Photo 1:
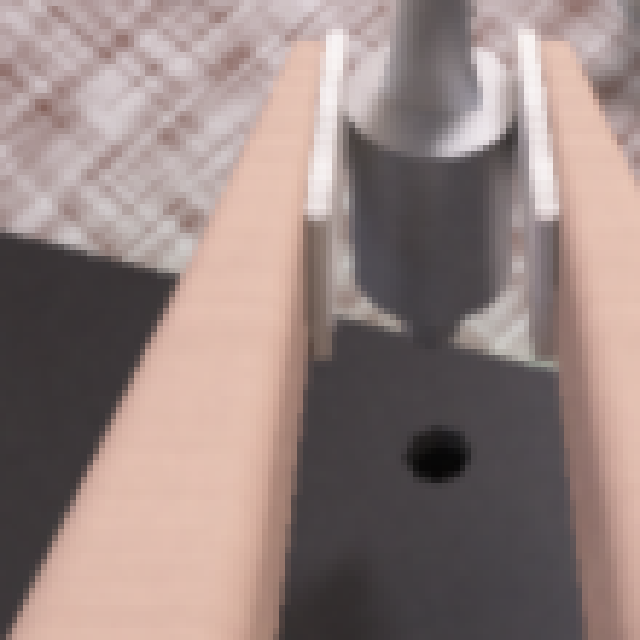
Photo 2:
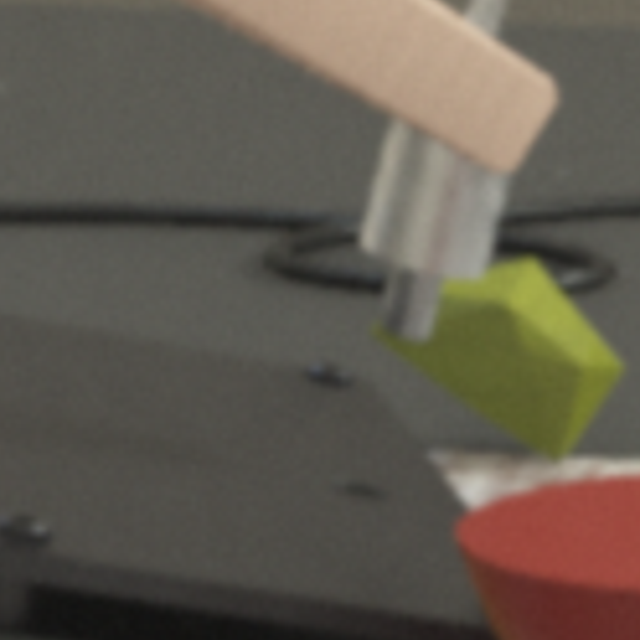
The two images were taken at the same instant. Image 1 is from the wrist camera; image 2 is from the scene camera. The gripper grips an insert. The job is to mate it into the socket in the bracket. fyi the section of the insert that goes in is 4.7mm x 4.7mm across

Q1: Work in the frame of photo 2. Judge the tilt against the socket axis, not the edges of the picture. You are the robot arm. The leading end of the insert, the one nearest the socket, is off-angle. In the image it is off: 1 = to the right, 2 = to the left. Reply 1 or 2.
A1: 2
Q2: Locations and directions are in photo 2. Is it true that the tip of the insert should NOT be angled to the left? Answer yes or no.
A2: yes
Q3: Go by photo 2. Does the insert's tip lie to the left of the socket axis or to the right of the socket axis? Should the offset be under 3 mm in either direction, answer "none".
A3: none
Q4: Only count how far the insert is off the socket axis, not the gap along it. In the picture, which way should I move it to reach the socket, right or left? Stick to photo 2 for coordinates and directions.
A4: left
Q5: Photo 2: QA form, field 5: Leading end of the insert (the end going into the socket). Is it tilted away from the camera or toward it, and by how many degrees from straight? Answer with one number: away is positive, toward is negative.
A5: 5°
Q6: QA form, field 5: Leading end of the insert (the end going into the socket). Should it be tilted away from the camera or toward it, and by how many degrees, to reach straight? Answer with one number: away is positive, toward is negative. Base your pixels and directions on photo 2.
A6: -5°
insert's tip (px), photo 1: (431, 326)
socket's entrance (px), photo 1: (437, 454)
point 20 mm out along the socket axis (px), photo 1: (414, 305)
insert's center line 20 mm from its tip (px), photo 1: (431, 155)
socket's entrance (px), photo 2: (358, 489)
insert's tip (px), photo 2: (402, 331)
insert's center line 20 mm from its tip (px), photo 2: (453, 137)
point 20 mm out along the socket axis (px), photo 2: (398, 293)
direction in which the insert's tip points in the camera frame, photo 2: [-0.28, 0.90, 0.32]
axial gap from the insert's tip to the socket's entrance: 16 mm
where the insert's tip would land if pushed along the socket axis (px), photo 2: (369, 493)
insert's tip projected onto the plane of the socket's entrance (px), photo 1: (449, 446)
